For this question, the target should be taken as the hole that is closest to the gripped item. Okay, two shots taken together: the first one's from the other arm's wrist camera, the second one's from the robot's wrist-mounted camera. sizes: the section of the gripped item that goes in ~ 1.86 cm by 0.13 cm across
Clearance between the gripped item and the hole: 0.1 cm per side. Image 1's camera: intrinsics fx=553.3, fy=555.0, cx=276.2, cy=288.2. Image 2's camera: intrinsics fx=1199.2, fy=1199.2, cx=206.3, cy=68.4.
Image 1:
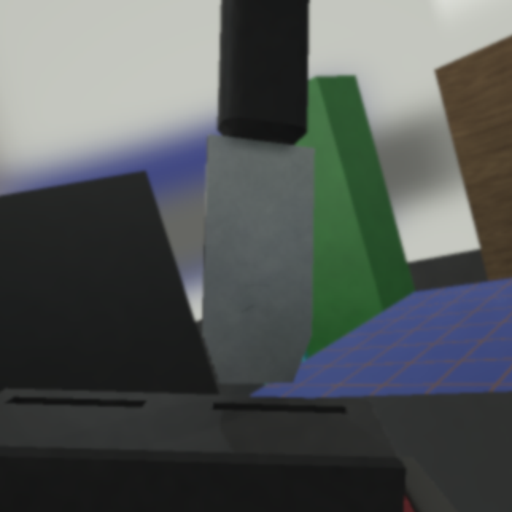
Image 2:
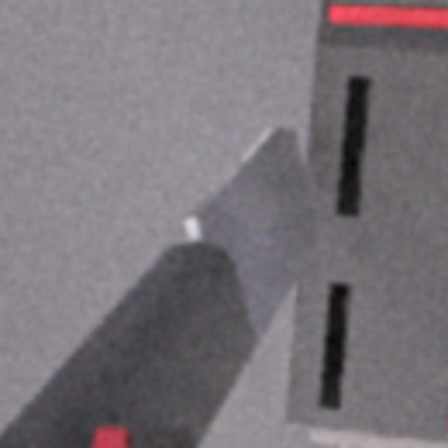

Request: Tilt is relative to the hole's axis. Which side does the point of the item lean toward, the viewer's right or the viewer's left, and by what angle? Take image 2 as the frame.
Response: The viewer's right, 11°

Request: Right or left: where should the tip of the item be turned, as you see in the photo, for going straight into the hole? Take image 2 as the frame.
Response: left

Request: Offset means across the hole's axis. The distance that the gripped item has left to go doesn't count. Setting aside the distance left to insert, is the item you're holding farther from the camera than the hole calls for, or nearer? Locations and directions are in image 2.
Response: Farther

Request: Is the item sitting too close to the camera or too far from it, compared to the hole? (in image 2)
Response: Too far

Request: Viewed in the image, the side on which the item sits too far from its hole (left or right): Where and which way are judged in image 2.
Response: Left

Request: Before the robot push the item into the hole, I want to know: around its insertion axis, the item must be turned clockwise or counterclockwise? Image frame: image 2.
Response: Clockwise
